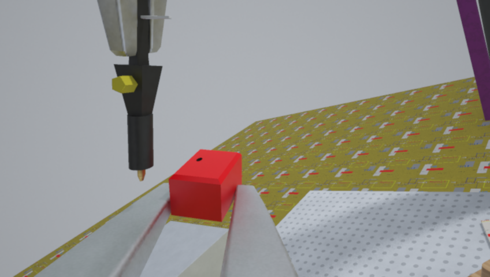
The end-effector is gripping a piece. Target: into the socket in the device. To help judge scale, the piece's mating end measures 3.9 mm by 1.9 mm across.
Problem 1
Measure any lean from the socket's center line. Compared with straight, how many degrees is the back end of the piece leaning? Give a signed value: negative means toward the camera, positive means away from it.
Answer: +5.3°
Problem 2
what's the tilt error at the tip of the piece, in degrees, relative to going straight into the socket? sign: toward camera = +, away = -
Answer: +5.3°
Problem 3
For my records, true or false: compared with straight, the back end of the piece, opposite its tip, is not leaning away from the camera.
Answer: False
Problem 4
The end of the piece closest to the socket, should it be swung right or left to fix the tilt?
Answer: It should be swung right.
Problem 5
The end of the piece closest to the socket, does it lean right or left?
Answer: It leans left.
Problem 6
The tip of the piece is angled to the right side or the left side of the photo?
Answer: It is angled to the left side.
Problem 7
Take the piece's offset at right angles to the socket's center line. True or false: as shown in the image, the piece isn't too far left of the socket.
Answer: False
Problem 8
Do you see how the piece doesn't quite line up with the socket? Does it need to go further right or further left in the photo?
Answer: It needs to go further right.
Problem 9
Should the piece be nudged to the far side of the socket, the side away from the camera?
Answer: Yes
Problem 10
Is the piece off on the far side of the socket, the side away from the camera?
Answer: No
